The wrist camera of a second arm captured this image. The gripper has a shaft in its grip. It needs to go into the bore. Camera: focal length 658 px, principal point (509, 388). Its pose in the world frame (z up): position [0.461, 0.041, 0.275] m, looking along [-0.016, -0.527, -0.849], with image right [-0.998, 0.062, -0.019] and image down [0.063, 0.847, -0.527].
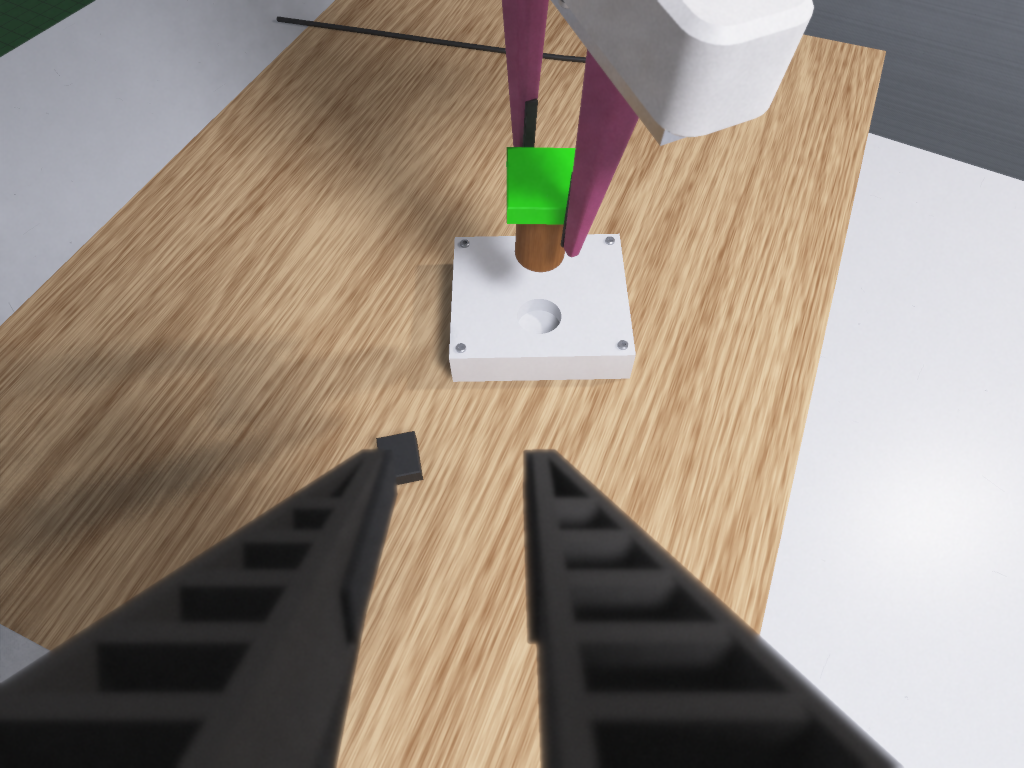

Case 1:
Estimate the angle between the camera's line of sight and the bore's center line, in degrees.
38 degrees

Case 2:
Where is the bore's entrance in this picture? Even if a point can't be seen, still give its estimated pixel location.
(539, 316)

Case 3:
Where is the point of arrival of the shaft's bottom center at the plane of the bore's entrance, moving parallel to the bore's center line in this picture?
(537, 318)

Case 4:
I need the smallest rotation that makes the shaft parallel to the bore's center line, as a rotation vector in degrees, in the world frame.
[6, 2, 0]

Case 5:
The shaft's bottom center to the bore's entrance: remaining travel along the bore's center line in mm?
44.7 mm

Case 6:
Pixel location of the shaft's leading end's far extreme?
(540, 237)

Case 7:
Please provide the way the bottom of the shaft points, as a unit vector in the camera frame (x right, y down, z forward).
[-0.03, 0.44, 0.90]

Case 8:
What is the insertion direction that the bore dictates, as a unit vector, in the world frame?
[0.00, 0.00, -1.00]

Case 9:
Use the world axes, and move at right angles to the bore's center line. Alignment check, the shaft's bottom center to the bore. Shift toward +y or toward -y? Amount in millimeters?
-y, 1.4 mm

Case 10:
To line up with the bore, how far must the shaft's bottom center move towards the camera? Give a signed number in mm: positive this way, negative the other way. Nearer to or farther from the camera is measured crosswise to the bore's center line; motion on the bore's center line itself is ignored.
-1.5

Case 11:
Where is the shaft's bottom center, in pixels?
(539, 254)

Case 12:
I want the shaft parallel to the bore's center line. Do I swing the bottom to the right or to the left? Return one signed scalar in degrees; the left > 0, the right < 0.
-3

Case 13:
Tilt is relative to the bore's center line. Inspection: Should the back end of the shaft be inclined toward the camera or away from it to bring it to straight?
The back end should be inclined 5° away from the camera.

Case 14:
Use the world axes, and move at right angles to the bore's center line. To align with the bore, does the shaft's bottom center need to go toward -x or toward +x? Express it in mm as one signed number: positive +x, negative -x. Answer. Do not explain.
-0.9

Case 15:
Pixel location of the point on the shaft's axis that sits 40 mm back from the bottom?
(546, 187)

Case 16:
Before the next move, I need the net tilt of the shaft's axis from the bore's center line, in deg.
6 degrees
